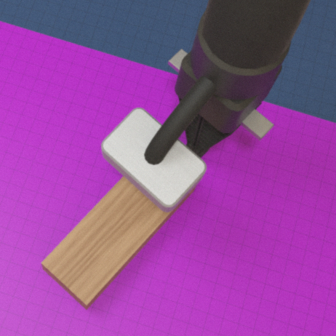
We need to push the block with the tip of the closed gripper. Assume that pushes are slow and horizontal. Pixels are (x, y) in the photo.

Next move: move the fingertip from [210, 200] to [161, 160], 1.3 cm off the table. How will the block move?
It slides, and turns counterclockwise by about 25° (seen from above).
